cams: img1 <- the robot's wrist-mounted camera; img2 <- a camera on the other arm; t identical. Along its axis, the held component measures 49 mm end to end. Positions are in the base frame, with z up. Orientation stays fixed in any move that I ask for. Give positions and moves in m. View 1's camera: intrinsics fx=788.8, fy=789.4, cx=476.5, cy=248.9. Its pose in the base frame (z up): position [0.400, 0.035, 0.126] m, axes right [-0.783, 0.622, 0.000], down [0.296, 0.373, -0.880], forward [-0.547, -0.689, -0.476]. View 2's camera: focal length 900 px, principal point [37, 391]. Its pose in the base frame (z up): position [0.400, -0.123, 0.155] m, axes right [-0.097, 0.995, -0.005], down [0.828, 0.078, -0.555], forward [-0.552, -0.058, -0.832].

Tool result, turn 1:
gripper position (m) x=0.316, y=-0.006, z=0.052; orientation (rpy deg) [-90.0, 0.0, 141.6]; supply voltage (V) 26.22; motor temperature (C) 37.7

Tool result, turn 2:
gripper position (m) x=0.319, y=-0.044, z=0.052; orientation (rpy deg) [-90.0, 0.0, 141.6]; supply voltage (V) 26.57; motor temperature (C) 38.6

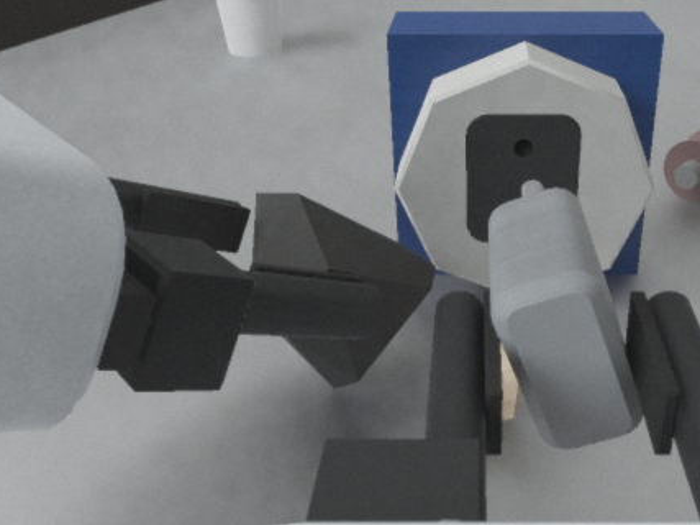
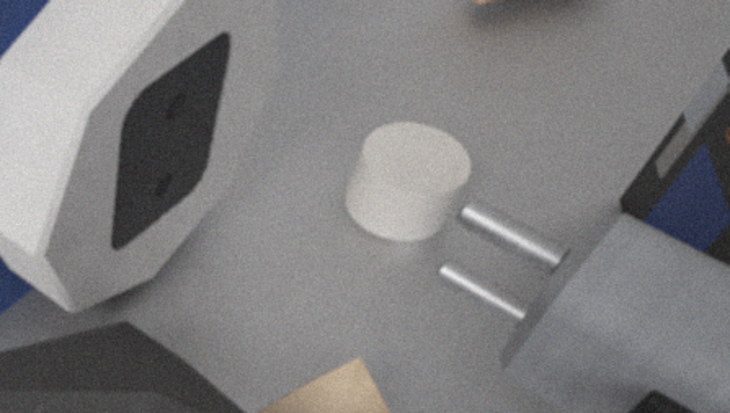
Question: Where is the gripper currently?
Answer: x=0.319, y=-0.044, z=0.052
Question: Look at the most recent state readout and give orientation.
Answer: [-90.0, 0.0, 141.6]
